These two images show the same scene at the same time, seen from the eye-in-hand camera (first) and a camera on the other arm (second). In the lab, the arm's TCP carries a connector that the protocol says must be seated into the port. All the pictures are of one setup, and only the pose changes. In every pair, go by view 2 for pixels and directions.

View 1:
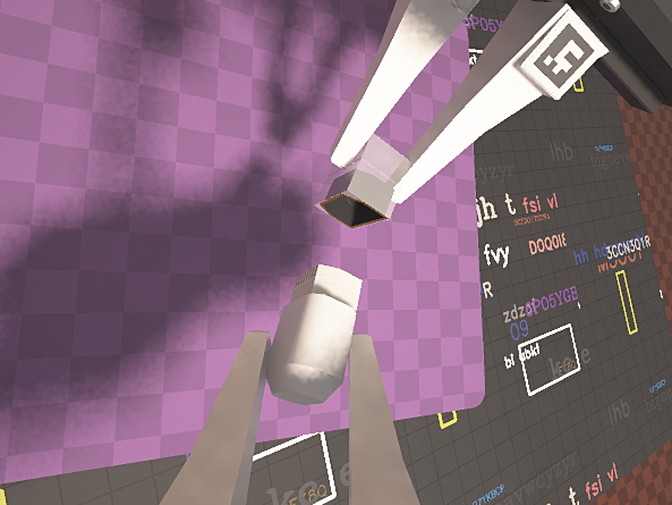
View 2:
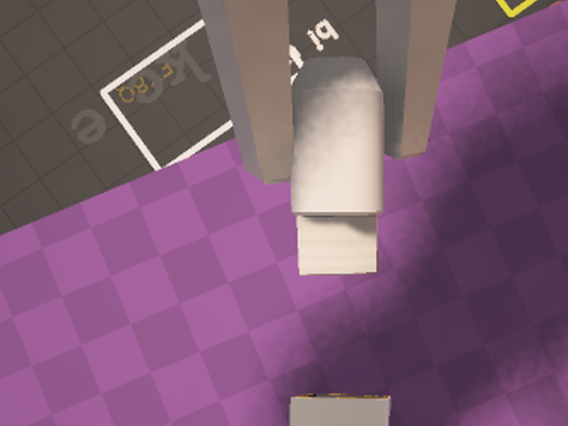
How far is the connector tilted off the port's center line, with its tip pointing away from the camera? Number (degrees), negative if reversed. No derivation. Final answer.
17

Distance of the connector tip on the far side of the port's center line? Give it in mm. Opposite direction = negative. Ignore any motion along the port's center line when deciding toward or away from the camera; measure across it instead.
-1.1

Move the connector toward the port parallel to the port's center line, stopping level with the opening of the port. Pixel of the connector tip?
[338, 396]

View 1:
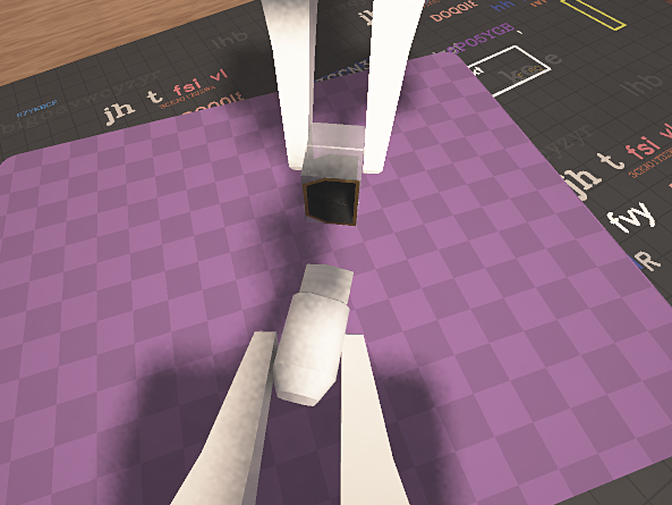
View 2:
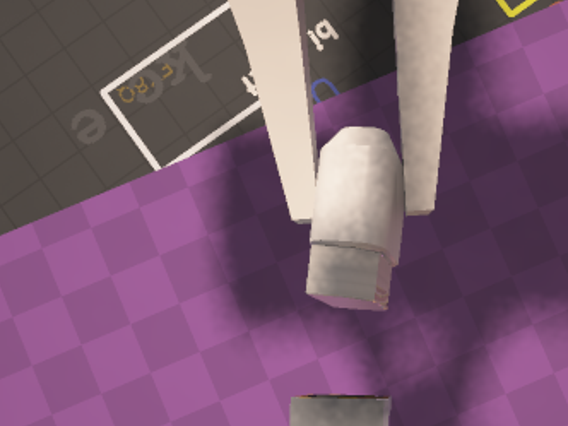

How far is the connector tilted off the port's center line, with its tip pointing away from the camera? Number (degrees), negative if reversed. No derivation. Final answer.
1

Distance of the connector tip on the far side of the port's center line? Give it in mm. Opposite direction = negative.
13.8

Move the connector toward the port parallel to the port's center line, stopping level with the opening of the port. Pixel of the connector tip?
[348, 394]

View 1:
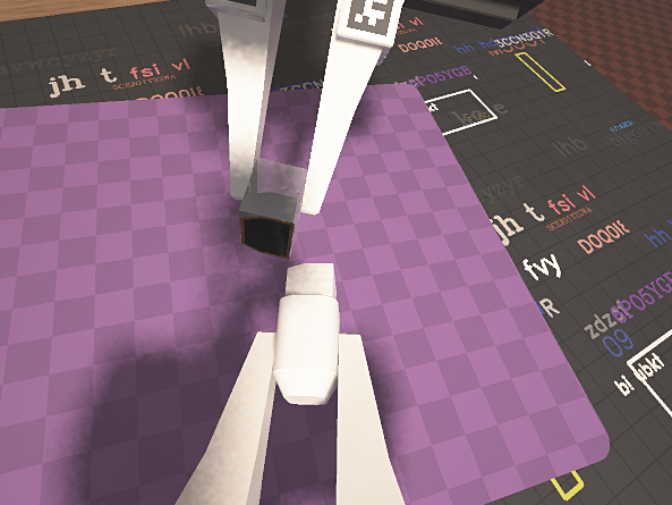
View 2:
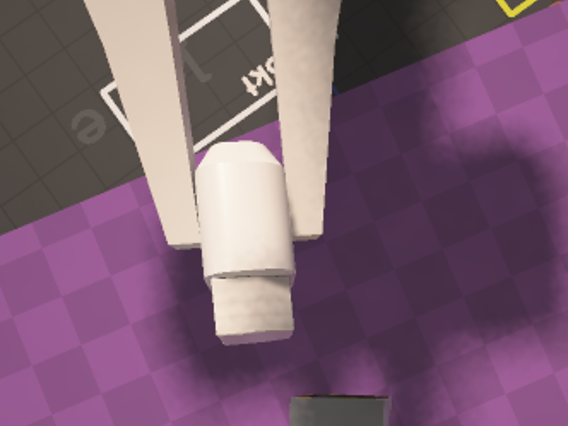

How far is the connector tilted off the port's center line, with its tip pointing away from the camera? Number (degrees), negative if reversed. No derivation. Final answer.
-1

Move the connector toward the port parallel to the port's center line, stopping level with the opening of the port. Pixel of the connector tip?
[255, 394]

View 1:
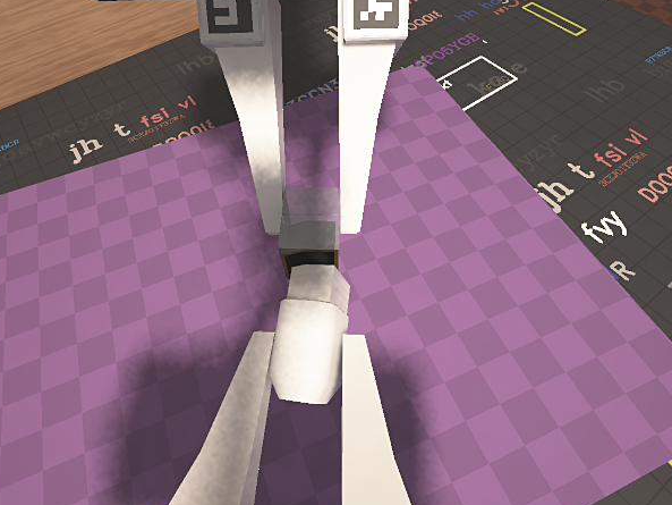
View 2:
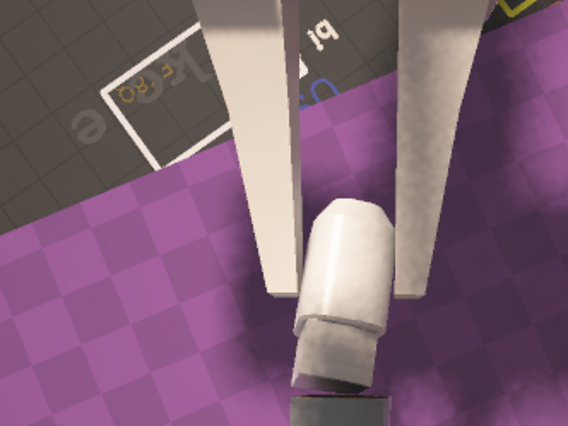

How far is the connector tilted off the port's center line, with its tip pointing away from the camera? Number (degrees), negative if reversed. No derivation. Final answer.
-9

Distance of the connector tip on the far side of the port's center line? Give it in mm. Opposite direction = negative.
1.2

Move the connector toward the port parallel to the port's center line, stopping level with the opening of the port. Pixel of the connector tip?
[329, 396]
